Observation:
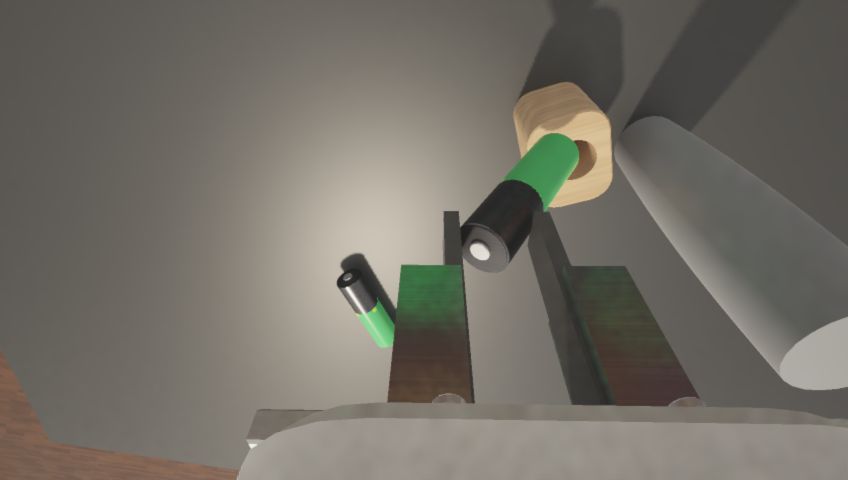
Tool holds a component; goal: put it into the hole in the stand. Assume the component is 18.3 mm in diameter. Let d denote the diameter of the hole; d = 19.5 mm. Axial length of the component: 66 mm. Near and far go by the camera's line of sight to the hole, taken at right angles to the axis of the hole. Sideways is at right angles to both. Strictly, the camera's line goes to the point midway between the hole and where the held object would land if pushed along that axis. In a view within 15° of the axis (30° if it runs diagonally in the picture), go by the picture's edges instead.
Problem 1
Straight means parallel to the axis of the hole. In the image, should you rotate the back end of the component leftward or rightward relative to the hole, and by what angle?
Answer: Rightward, 28°
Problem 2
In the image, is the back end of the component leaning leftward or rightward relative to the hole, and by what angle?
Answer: Leftward, 28°
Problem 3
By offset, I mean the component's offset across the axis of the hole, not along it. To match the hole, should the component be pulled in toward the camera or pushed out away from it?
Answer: Pushed out
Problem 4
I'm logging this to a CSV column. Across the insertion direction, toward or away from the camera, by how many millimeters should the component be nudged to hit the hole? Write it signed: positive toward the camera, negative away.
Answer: -16.9
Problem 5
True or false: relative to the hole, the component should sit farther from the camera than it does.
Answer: True
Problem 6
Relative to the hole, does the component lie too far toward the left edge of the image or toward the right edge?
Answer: It lies too far toward the left edge.
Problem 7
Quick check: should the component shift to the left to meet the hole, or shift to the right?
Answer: It should shift to the right.
